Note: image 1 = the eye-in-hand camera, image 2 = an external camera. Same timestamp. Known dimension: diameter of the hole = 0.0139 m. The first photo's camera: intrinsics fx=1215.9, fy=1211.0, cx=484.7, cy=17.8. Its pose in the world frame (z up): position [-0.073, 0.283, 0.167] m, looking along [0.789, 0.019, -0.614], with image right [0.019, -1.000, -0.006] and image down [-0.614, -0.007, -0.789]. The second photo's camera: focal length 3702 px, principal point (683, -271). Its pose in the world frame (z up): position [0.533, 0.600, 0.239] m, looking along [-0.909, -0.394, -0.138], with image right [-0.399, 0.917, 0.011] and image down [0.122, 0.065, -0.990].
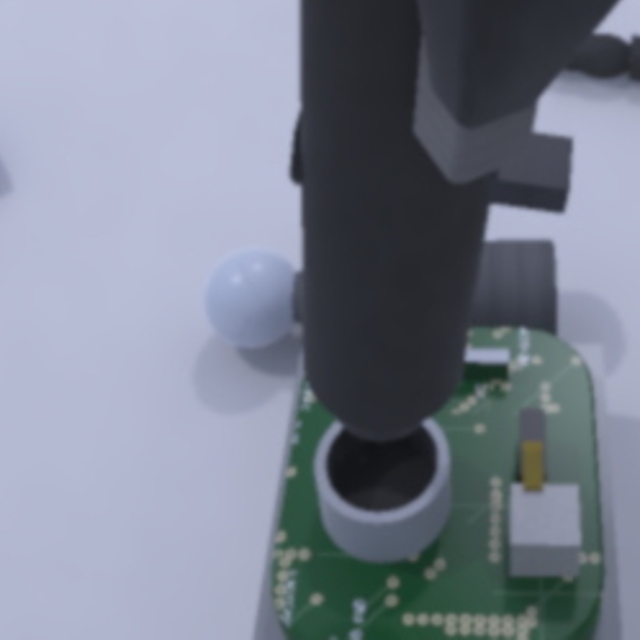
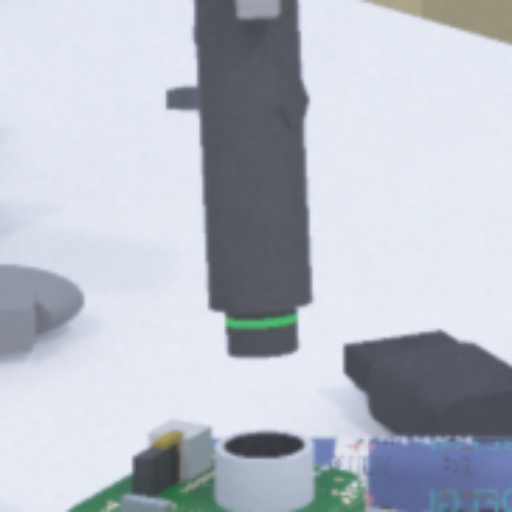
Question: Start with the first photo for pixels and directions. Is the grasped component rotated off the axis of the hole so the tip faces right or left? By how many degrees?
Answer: 5° left
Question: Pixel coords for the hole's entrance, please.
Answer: (382, 460)
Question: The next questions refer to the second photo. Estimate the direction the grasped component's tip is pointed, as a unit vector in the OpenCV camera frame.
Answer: [0.05, 1.00, 0.01]
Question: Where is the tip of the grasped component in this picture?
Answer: (263, 352)
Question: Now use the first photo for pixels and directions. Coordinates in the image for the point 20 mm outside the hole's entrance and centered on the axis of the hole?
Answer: (371, 359)
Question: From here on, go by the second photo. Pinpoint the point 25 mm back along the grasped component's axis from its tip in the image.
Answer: (256, 204)
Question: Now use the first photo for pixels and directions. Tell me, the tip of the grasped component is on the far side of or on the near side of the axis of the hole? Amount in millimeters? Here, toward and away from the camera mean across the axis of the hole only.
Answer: 1.5 mm to the near side
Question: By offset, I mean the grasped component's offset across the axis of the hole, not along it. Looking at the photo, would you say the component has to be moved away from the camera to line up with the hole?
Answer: Yes
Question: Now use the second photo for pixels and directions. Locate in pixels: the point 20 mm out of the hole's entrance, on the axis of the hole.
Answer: (263, 330)
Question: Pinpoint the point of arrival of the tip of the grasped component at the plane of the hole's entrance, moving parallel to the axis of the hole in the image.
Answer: (263, 442)
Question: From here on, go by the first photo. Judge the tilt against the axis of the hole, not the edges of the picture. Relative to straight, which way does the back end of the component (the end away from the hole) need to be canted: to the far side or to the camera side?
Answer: Far side
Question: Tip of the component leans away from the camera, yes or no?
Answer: Yes
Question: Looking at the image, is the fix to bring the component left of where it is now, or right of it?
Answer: The fix is to bring it left.
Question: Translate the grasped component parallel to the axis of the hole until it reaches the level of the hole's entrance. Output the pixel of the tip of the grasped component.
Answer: (388, 470)
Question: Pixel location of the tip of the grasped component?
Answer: (381, 393)
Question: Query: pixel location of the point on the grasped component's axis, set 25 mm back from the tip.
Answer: (391, 266)
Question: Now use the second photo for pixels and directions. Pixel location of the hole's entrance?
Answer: (264, 445)
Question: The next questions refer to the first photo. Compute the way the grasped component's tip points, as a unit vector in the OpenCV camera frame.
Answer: [-0.10, 0.72, 0.69]
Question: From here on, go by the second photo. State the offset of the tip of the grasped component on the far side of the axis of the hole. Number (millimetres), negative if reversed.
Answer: 1.6
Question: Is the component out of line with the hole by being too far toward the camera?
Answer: No
